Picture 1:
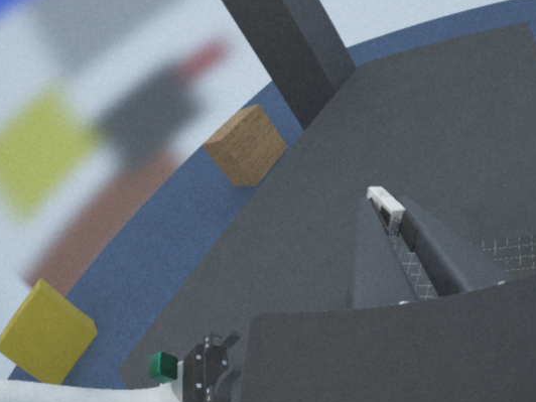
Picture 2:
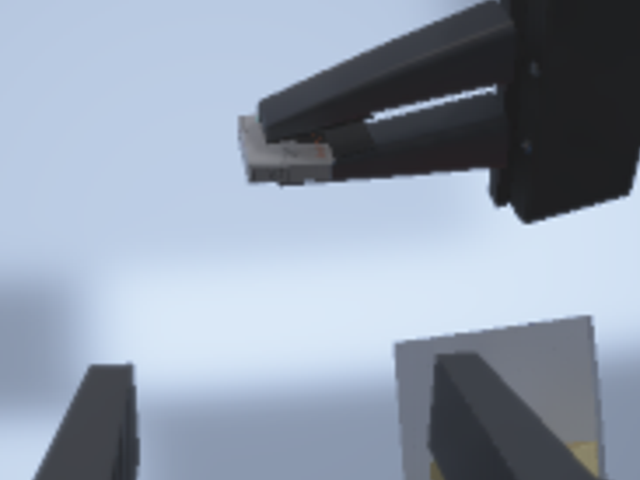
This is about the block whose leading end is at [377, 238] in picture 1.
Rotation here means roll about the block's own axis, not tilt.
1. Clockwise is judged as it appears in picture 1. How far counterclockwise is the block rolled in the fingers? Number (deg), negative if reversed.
+14

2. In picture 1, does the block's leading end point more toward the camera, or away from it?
away
